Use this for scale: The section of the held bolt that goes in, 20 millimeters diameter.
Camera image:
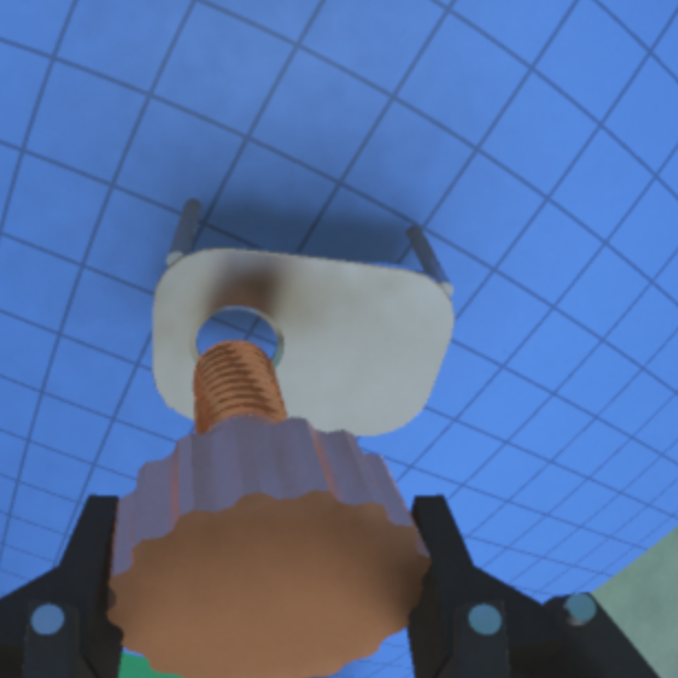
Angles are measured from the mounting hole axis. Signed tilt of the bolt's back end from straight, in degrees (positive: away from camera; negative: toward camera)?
-9°

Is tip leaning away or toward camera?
away
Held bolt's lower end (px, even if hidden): (233, 374)
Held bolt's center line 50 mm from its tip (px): (257, 521)
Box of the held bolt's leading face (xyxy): [195, 340, 270, 405]
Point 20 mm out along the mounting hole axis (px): (232, 397)
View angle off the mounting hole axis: 36°
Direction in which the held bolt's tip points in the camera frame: [-0.13, -0.50, 0.86]
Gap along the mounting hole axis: 11.3 mm
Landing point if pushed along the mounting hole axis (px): (235, 346)
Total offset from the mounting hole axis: 0.3 mm
